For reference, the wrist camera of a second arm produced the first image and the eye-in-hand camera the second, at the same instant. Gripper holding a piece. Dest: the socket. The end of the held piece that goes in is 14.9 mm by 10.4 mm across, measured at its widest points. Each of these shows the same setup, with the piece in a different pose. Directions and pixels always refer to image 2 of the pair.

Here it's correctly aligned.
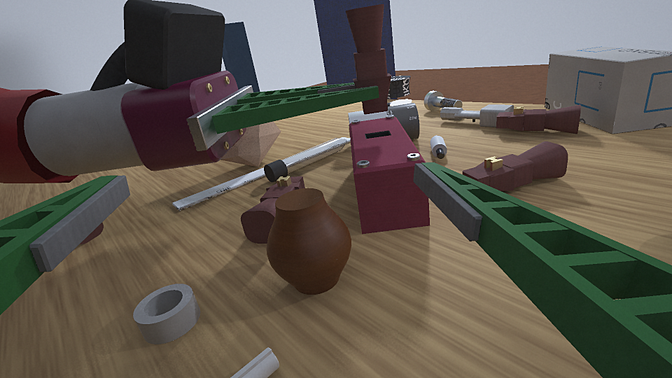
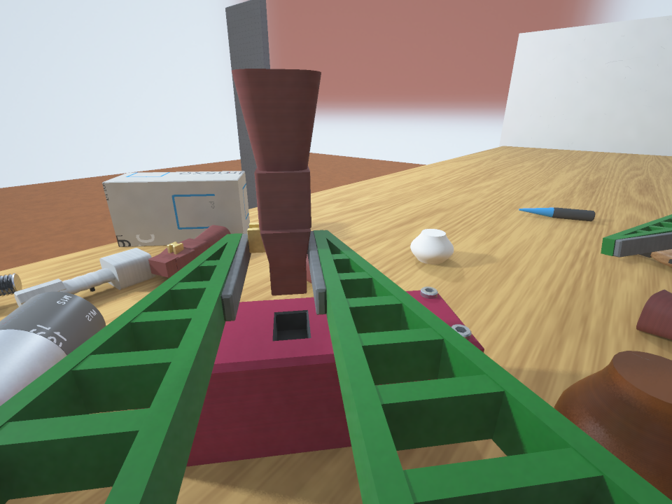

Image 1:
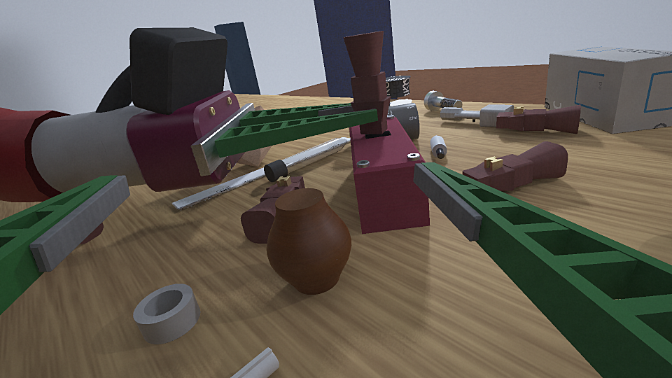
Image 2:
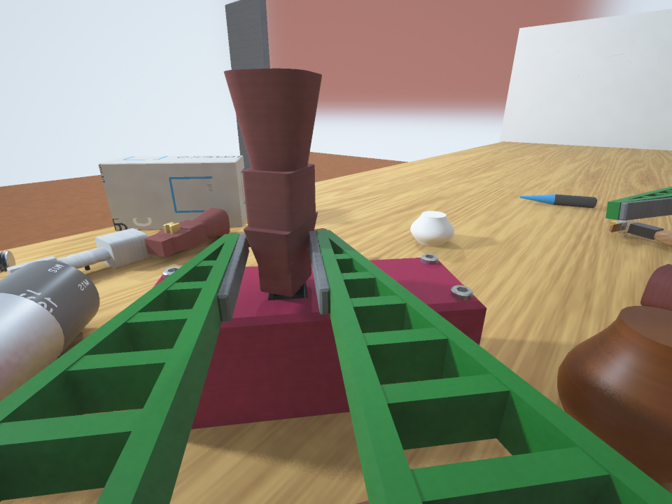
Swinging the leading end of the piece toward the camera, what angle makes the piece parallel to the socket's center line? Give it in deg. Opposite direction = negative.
0

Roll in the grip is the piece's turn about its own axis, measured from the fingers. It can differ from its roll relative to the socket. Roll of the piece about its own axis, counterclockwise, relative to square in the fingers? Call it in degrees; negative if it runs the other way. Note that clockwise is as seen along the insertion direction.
-26

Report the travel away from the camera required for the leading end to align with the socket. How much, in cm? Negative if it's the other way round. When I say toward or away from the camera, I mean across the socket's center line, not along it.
0.21

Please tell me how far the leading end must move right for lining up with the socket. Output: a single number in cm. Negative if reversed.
0.02
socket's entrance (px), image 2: (288, 286)
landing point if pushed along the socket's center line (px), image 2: (287, 289)
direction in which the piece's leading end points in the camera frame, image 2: [0.00, 0.92, 0.38]
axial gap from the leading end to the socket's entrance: 0.21 cm

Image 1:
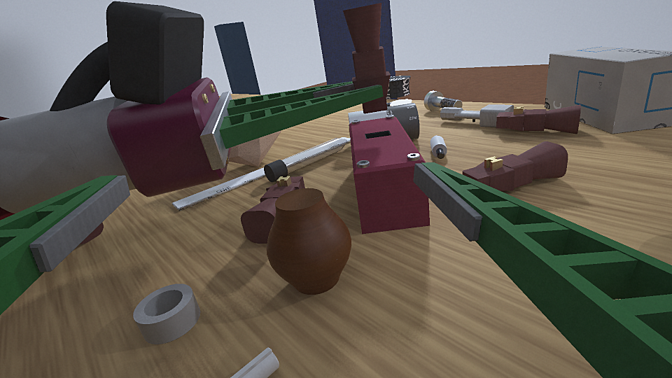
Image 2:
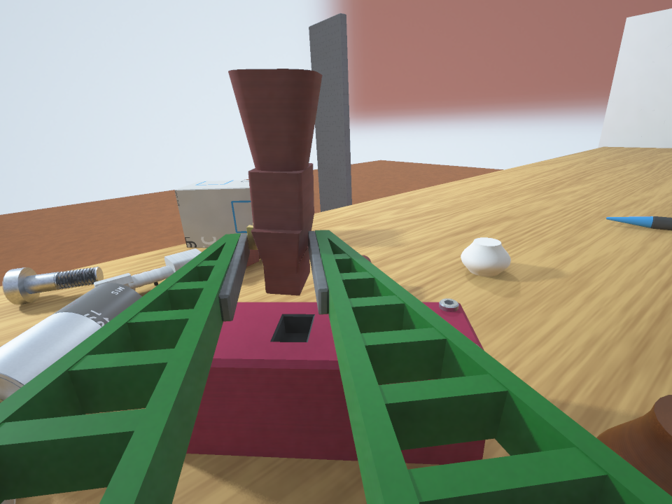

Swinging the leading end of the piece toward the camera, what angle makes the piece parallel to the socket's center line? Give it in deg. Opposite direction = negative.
2

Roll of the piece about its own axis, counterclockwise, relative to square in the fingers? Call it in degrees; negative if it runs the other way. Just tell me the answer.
-15

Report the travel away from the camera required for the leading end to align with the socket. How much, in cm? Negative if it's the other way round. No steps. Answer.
0.01

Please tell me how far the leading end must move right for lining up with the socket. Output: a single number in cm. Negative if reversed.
0.00
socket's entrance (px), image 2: (294, 327)
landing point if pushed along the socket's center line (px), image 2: (293, 327)
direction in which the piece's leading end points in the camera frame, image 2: [0.00, 0.92, 0.38]
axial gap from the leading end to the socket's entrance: 1.60 cm

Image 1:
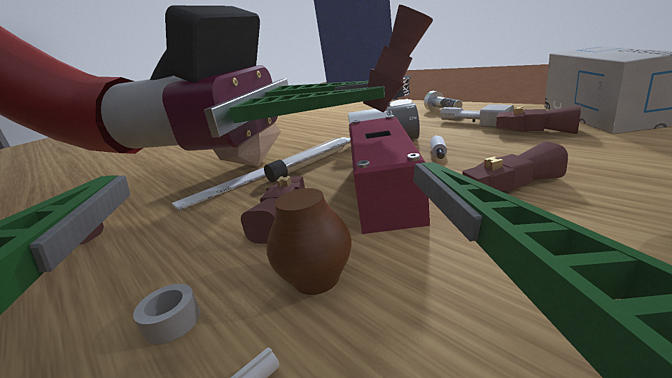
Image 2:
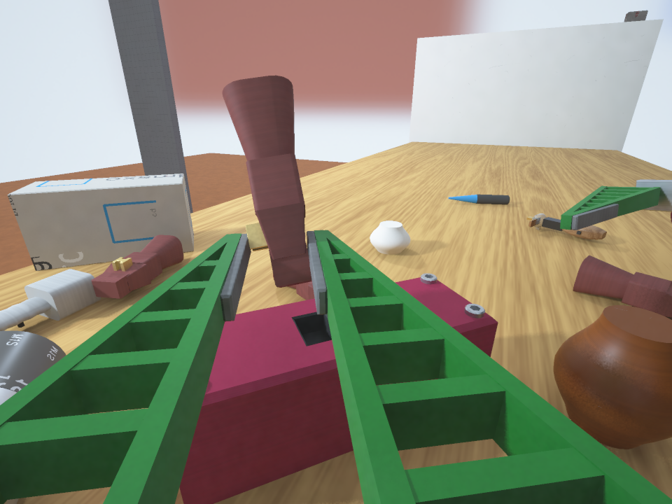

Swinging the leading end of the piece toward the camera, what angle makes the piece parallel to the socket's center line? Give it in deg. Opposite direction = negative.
-29

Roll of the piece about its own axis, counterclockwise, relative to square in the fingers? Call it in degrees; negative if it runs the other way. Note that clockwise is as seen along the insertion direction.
-2

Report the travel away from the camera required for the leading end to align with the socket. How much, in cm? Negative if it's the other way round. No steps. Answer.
0.17

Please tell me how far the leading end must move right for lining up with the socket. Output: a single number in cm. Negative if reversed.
0.59
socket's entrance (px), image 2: (316, 326)
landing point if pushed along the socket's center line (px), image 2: (297, 330)
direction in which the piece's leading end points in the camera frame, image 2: [0.20, 0.97, -0.10]
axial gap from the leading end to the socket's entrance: 1.65 cm

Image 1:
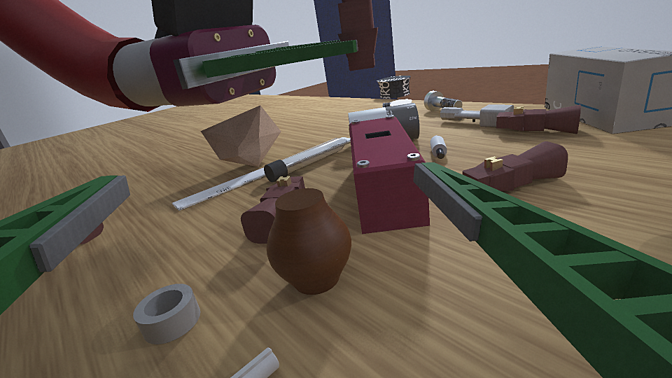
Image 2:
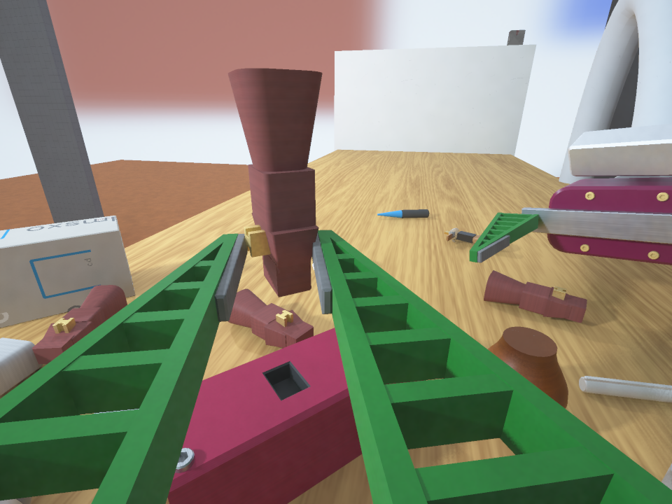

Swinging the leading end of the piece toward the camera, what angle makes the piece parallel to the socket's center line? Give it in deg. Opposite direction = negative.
0

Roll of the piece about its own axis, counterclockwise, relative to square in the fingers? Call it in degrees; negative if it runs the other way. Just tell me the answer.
19

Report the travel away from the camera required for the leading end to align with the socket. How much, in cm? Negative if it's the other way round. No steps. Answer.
0.42

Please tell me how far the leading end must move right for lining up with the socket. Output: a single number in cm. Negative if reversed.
-0.24
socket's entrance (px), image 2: (285, 379)
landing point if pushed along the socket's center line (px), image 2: (293, 387)
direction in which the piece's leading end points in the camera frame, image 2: [0.00, 0.92, 0.38]
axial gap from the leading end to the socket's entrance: 4.19 cm
